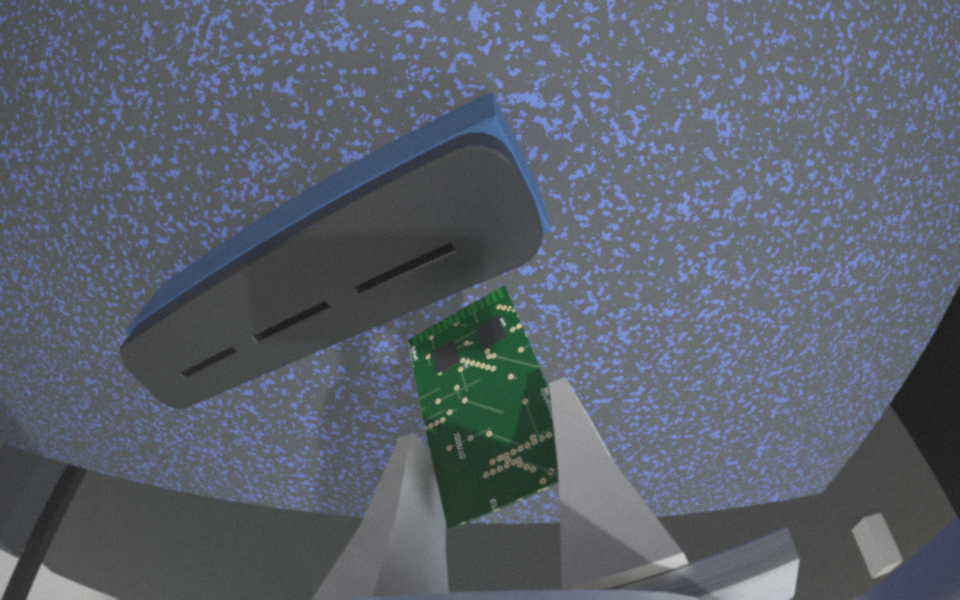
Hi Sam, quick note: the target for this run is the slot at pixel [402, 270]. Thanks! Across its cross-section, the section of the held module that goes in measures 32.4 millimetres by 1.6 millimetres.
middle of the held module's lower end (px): (456, 314)
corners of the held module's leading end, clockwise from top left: (407, 339), (504, 284), (506, 287), (410, 341)
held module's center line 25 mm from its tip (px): (476, 382)
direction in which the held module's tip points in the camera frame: [-0.24, -0.66, 0.71]
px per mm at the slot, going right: 3.4
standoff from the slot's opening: 9 mm
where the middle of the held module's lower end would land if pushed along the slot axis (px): (457, 295)
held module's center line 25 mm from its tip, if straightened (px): (452, 375)
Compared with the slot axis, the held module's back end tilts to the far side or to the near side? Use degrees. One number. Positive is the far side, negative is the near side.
5
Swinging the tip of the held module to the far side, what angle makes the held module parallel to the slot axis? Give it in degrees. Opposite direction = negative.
5
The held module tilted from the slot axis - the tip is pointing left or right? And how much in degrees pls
15 degrees left
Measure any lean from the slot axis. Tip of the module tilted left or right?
Left
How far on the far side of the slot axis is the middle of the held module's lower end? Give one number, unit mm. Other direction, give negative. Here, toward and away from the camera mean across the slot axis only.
6
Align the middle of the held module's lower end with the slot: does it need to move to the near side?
yes
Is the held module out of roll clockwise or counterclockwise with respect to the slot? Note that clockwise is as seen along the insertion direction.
counterclockwise
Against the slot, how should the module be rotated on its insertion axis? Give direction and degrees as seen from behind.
Clockwise 2°
